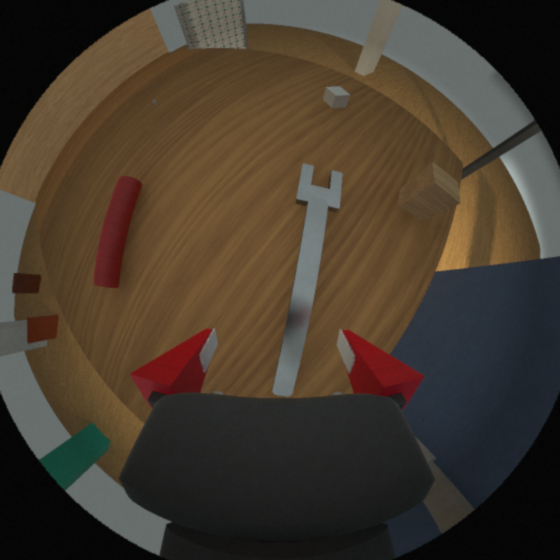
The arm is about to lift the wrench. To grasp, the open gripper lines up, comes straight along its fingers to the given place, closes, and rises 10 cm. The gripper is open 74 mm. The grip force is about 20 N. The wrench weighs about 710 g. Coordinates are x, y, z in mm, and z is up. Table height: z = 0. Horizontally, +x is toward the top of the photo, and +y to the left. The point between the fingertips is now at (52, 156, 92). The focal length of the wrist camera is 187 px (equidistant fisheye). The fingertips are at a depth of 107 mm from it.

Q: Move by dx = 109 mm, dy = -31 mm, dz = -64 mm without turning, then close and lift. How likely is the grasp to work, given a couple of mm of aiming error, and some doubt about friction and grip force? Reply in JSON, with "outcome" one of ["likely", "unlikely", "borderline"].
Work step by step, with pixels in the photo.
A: Open fingertips: (271, 206) and (344, 210)
Their height above the table: 28 mm
Way in: clear.
Between the pads: nothing. They close 13 mm short of it.
Answer: {"outcome": "unlikely"}

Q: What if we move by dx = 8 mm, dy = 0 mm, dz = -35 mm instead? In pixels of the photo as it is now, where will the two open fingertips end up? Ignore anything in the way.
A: (230, 315) and (324, 316)

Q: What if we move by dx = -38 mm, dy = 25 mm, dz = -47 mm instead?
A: (210, 361) and (291, 365)

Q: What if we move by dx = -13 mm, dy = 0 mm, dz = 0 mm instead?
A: (218, 356) and (336, 357)

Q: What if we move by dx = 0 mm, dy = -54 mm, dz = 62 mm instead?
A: (337, 392) and (478, 352)
